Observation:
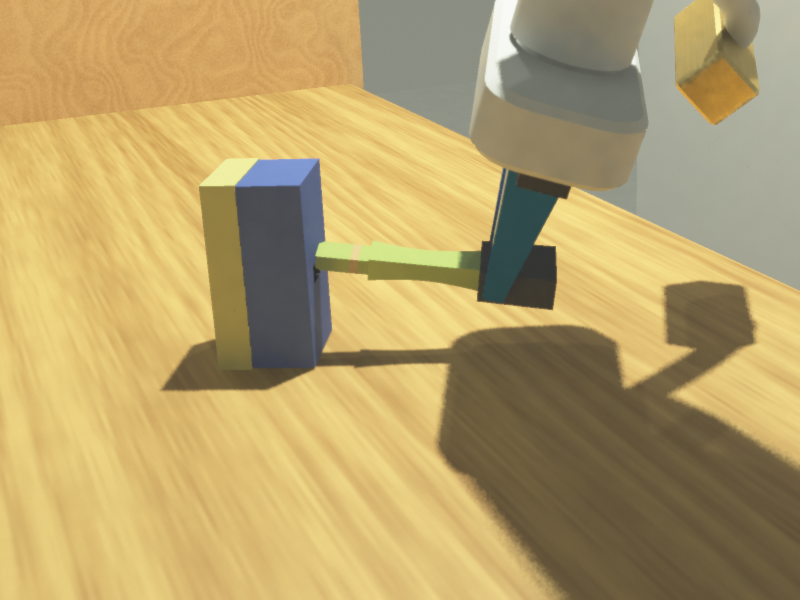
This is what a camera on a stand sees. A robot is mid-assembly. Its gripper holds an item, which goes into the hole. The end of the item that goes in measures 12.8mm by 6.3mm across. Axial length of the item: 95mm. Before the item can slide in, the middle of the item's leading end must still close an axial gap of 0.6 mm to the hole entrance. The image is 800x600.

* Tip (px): (317,255)
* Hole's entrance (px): (316,270)
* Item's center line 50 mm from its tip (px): (440,266)
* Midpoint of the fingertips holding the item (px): (493,280)
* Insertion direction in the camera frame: [-0.99, 0.01, 0.13]
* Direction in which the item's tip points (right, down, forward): [-0.99, -0.10, 0.05]
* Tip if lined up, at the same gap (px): (318,270)
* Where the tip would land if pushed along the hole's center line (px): (315,255)
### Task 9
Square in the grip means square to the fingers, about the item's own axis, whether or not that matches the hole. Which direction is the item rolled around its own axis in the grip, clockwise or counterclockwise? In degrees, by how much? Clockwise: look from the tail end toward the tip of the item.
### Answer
0°
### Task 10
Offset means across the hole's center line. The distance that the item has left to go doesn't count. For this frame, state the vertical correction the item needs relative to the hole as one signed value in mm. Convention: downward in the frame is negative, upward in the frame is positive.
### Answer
-6.0 mm
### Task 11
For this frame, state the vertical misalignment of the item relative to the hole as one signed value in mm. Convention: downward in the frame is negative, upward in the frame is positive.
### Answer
+6.0 mm
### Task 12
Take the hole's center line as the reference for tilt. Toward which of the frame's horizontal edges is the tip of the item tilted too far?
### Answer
Toward the top edge
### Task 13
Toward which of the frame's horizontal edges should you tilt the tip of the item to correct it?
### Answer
Toward the bottom edge
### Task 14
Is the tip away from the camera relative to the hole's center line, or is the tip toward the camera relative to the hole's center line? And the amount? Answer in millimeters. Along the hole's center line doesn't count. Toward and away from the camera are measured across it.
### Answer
Toward, 1.6 mm
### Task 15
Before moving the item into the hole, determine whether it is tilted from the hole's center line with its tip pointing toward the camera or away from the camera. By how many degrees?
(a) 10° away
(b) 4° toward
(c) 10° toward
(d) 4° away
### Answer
b
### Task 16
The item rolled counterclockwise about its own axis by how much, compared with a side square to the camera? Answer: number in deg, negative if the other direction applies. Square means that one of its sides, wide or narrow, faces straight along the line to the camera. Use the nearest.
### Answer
29
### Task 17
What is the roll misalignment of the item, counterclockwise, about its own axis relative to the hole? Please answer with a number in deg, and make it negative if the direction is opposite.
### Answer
10
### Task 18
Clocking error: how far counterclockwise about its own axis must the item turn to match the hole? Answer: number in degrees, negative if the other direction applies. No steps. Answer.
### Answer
-10
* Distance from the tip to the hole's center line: 6.2 mm
